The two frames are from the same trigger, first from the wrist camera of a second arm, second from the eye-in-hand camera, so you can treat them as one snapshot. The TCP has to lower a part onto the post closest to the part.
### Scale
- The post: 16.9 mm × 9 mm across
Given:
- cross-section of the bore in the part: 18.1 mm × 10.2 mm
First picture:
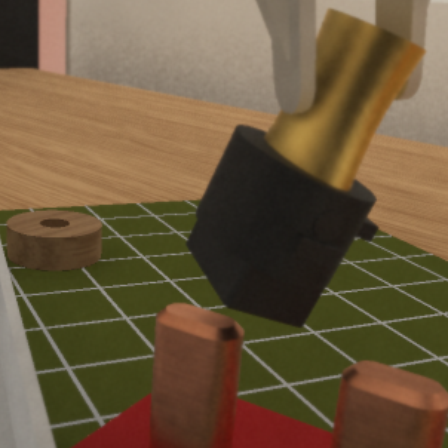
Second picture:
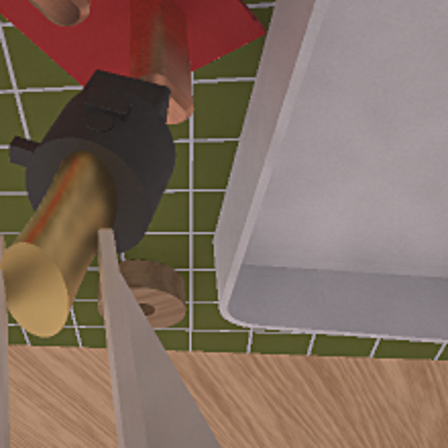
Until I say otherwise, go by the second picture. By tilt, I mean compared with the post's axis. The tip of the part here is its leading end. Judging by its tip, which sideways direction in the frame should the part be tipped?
Left
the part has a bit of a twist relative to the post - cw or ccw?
cw
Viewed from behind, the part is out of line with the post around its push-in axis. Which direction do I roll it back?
Counterclockwise
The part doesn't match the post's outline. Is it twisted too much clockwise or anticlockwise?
clockwise
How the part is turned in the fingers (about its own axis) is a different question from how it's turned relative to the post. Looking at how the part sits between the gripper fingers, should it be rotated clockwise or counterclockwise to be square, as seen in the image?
Counterclockwise
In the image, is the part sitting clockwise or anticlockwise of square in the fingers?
clockwise
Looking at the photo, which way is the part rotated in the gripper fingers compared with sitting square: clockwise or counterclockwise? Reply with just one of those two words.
clockwise
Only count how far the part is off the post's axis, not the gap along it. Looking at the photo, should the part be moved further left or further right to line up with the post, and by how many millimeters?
Further right, 7 mm
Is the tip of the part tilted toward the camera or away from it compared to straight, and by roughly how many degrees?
Away from the camera, 9°
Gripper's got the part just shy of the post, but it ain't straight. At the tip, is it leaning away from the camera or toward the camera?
Away
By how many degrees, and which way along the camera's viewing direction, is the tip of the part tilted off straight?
9° away from the camera
